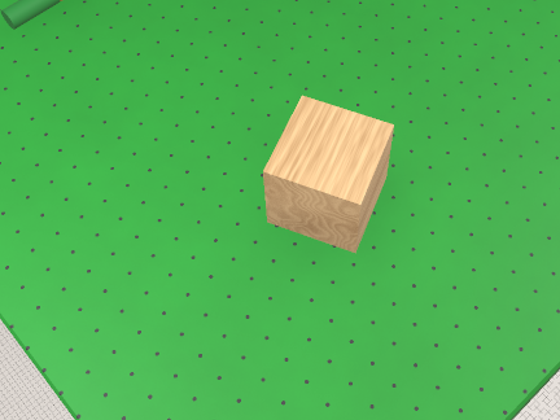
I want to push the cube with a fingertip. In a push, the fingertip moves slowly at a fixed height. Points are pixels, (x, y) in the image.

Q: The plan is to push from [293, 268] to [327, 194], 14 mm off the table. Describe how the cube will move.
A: It slides along with almost no turn.
